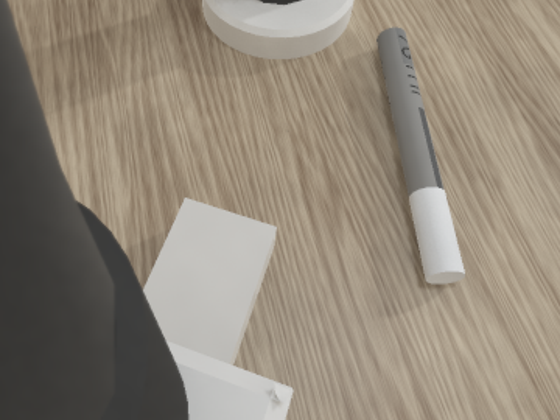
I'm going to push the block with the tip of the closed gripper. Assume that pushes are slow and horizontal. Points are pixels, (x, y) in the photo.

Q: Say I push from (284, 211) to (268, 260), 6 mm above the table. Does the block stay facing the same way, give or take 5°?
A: No.
